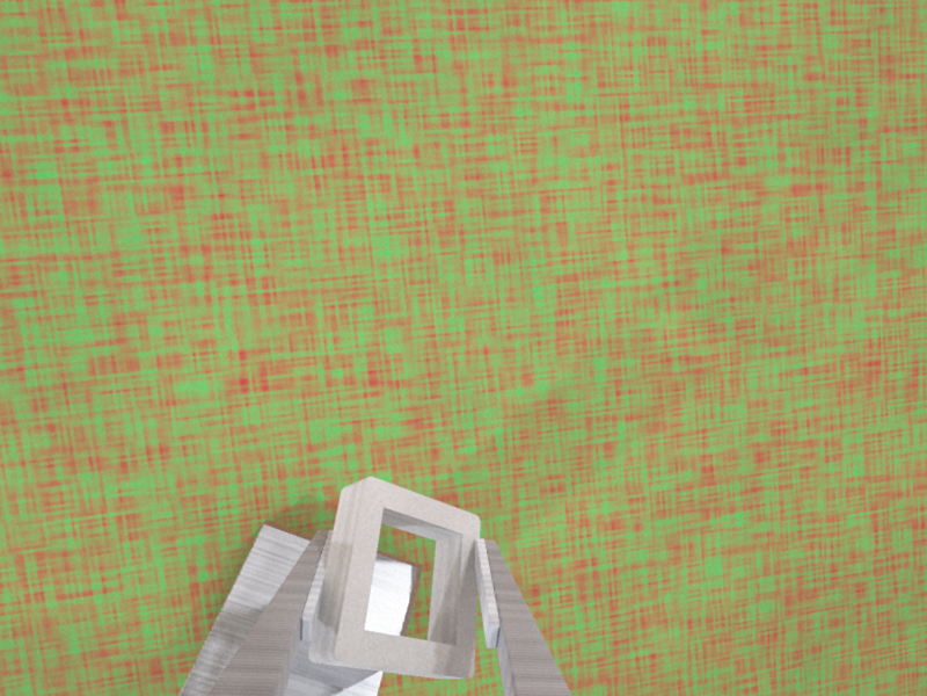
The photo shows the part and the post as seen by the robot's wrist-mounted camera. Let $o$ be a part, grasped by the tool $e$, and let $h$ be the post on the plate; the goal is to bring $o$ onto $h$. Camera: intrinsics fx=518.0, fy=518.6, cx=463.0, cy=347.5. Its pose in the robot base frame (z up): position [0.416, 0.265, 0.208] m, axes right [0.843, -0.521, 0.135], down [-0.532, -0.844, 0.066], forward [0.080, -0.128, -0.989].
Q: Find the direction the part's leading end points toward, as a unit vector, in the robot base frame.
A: [-0.73, -0.06, -0.68]

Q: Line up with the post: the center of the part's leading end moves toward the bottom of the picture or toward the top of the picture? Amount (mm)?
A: Up, 0.3 mm

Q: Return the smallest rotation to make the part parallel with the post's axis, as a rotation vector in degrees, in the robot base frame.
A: [-13, -8, 15]

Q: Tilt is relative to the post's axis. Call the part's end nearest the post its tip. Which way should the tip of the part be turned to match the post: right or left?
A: Right

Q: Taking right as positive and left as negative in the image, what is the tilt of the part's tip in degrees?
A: -21°

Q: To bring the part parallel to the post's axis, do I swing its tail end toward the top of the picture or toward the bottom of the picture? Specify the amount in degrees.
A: Up, 5 degrees

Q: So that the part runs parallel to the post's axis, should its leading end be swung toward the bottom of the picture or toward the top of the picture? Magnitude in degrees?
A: Down, 5 degrees

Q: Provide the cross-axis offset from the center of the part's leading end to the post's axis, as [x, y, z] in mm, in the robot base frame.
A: [-0.9, 1.3, 0.0]

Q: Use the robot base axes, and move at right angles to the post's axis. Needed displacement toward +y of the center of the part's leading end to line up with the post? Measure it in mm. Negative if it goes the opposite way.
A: 1.3

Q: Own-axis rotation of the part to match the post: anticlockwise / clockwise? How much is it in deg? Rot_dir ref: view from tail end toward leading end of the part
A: Clockwise, 11 degrees

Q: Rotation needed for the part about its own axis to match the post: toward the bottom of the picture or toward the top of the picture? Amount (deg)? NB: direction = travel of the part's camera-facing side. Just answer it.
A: Up, 11 degrees

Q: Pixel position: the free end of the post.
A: (371, 593)

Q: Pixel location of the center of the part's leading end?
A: (392, 581)

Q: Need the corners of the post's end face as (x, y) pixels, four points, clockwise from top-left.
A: (348, 543), (417, 568), (396, 648), (320, 622)

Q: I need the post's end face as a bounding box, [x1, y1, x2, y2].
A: [320, 543, 417, 648]

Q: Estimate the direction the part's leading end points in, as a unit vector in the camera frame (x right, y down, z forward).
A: [-0.68, 0.40, 0.62]

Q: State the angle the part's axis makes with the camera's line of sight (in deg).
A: 36 degrees

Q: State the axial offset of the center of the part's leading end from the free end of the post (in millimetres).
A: 13.6 mm

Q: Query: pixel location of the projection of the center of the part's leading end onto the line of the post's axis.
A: (386, 579)

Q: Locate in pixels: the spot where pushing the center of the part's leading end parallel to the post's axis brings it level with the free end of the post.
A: (377, 595)

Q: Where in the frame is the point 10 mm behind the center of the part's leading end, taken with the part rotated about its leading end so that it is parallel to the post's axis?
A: (404, 569)
